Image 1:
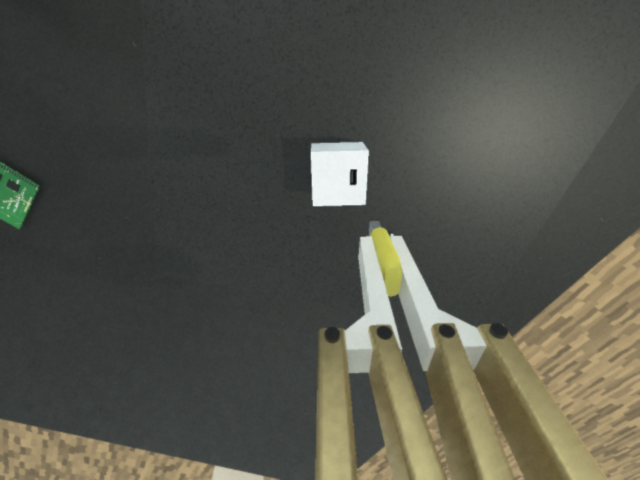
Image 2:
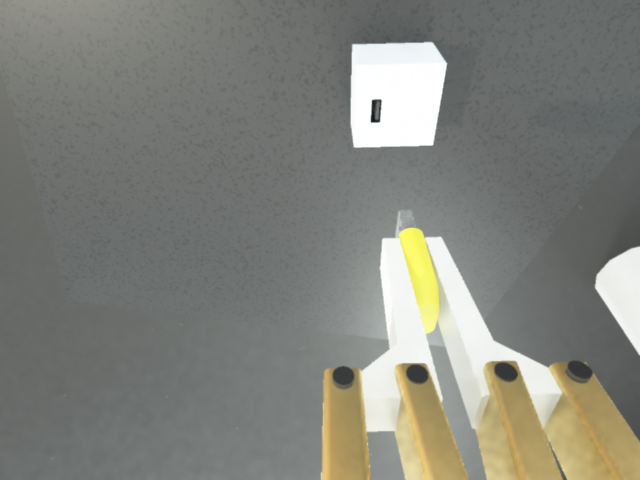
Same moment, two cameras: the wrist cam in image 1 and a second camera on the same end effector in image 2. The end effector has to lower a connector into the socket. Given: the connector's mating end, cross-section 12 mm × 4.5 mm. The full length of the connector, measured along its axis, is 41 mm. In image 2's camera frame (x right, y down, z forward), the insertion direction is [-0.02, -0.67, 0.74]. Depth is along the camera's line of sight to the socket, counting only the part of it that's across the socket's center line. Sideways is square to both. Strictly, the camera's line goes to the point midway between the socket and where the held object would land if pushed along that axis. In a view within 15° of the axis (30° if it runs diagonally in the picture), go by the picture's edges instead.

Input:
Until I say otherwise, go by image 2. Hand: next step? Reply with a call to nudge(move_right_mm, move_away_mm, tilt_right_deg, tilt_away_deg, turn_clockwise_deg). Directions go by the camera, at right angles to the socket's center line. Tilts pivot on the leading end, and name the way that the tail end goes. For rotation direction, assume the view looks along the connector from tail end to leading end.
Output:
nudge(0.0, 0.1, 0, 0, 0)

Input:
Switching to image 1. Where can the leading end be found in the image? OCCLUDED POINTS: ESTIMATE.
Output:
(373, 231)

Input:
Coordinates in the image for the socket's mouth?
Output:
(353, 177)

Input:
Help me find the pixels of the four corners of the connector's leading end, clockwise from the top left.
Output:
(369, 220), (378, 220), (377, 241), (368, 242)

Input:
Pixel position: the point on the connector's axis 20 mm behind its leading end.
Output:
(381, 252)

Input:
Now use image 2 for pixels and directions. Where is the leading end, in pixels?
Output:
(403, 223)

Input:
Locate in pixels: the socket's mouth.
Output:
(376, 111)

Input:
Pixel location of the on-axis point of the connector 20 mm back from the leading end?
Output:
(412, 264)

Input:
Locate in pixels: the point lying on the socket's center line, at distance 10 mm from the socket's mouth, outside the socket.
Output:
(378, 120)

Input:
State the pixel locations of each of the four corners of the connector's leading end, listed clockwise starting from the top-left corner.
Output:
(398, 209), (411, 209), (407, 236), (395, 236)

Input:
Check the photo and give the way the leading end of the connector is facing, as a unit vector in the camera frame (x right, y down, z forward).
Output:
[-0.01, -0.67, 0.74]

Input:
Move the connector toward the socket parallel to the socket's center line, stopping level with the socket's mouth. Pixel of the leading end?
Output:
(375, 111)

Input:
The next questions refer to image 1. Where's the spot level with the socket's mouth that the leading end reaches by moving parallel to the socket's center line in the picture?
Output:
(353, 177)

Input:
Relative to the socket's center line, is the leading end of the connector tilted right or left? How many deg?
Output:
0°

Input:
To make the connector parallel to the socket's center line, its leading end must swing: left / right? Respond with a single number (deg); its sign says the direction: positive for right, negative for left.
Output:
0
